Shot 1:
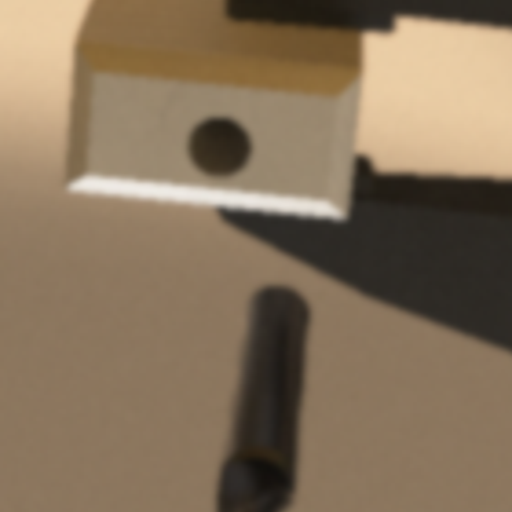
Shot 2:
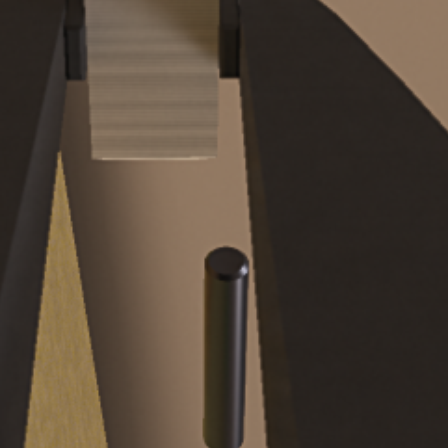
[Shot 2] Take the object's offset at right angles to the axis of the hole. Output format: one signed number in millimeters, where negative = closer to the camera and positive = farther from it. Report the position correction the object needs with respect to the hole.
7
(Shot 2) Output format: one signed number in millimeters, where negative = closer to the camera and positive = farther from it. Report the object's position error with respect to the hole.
-7
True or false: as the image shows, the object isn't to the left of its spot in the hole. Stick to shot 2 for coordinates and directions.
True
